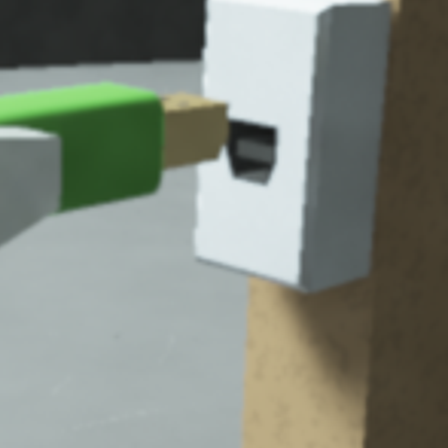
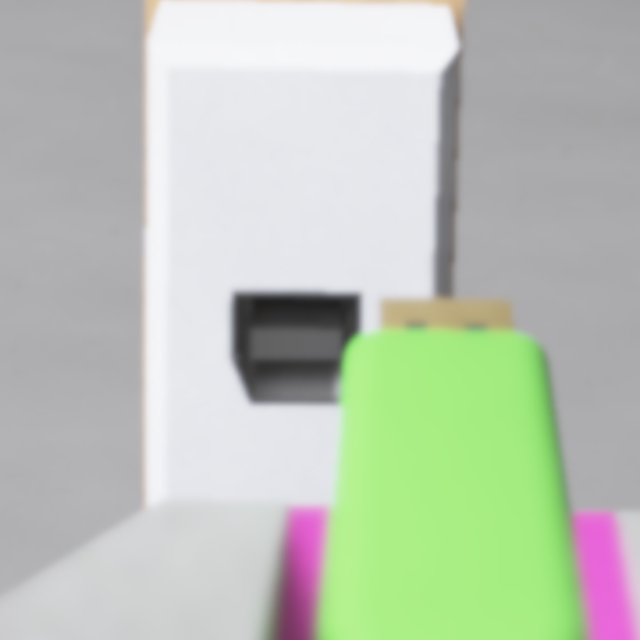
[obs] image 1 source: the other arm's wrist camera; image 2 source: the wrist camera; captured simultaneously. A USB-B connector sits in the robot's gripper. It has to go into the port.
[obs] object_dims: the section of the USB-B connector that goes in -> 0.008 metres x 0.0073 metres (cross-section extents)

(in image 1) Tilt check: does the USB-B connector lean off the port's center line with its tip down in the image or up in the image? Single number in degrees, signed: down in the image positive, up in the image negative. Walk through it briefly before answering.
Tip at (205, 127)
20 mm back along its center line: (78, 146)
If it were straight, that would be at (83, 148)
The difference has a component of 2.3 px up in the image
At about 9.02 px/mm, that's 2.3 / 9.02 = 0.3 mm
Its tail end leans asin(0.3 / 20) = 1° that way, so its tip points down in the image
=> 1
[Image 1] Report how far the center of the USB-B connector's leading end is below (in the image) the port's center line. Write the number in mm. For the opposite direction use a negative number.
-4.2
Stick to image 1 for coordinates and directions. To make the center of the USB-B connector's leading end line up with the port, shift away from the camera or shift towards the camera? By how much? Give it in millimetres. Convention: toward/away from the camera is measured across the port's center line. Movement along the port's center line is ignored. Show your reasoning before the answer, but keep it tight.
Image 1: tip at (205, 127), port at (251, 152)
Image 2: tip at (443, 353), port at (295, 348)
Let g be the gap along the axis, d the offset away from image 1's camera, and s the offset downward in image 1
s ≈ -4.2 mm
In image 1 it looks 4.9 mm out along the axis: 0.66 g + 0.75 d + 0.01 s = 4.9
In image 2 it looks 9.0 mm across the axis (right is positive): -0.96 d + 0.29 s = 9.0
Solving: g = 19.6 mm, d = -10.6 mm
=> away, 10.6 mm
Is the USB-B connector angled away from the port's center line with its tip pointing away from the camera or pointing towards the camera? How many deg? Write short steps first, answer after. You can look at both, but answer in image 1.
If it were straight, the USB-B connector would be seen about 43° from end-on
It's seen about 45° from end-on
Its tail end leans 45 - 43 = 2° away from the camera, so its tip points towards the camera
=> towards, 2 degrees
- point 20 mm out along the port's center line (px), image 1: (147, 171)
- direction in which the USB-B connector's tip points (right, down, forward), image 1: [0.56, -0.28, 0.78]
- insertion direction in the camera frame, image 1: [0.52, -0.29, 0.80]
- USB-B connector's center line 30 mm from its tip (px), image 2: (448, 564)
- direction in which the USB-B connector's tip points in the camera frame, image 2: [-0.01, -0.24, 0.97]
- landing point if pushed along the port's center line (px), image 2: (428, 254)
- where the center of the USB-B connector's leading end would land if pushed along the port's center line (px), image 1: (307, 111)
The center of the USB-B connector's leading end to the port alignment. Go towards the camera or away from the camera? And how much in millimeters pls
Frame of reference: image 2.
away, 6.3 mm
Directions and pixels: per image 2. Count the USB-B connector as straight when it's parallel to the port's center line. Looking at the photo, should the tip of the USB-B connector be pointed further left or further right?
It should be pointed further left.
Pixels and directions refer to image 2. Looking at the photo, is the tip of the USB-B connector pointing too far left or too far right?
It's pointing too far right.
